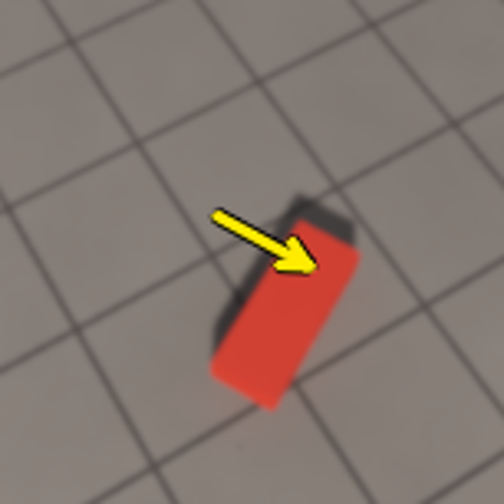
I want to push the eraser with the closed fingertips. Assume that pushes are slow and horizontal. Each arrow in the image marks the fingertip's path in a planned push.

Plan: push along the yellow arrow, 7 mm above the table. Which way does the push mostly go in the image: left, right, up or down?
right

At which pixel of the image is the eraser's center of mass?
[287, 313]

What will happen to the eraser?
It slides, and turns clockwise by about 35° (seen from above).
